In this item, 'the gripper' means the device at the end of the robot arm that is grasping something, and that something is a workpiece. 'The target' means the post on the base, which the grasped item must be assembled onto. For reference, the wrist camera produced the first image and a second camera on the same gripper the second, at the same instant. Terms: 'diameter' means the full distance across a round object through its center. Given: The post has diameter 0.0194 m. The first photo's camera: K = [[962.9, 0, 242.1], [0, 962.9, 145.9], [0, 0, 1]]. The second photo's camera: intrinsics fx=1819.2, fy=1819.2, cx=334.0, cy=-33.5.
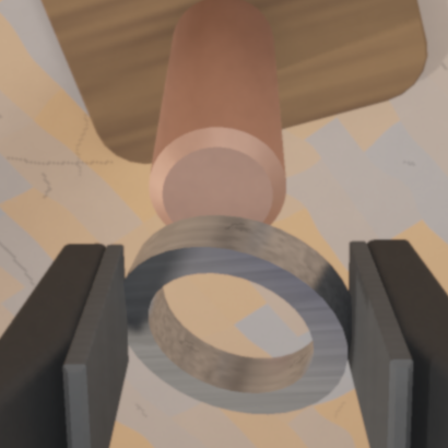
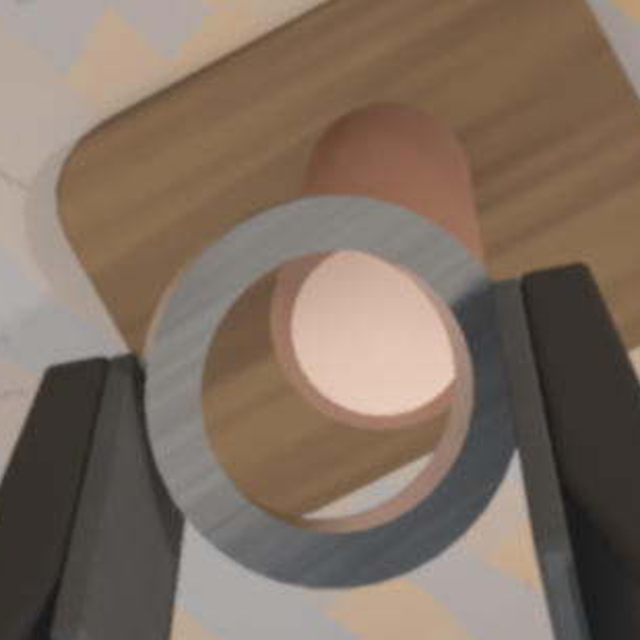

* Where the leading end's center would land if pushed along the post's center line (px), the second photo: x=336, y=304
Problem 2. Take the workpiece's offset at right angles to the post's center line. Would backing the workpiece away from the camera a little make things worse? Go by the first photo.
Yes
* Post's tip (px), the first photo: x=217, y=195
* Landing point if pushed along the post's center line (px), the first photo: x=241, y=213
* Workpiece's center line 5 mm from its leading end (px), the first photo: x=231, y=331
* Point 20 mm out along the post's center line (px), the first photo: x=214, y=280
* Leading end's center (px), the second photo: x=325, y=381
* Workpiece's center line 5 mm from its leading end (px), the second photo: x=337, y=389
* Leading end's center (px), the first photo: x=241, y=301
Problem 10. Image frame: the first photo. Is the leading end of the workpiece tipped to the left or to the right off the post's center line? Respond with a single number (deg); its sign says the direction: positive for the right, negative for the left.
14
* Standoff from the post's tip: 20.4 mm
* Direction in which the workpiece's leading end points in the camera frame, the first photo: [0.25, -0.59, 0.77]
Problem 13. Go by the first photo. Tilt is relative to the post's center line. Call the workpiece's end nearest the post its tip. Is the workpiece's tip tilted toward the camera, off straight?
Yes.
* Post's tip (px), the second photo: x=380, y=329
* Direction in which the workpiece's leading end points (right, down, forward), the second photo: [-0.17, 0.11, 0.98]
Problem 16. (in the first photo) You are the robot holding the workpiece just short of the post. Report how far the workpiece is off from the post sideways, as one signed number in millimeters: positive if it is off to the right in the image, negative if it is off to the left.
+3.4 mm
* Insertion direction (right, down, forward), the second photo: [0.04, -0.10, 0.99]
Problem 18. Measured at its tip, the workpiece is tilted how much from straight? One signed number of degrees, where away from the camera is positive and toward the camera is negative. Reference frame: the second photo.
+14°
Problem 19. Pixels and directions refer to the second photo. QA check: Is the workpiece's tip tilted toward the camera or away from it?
The tip is tilted 14° away from the camera.
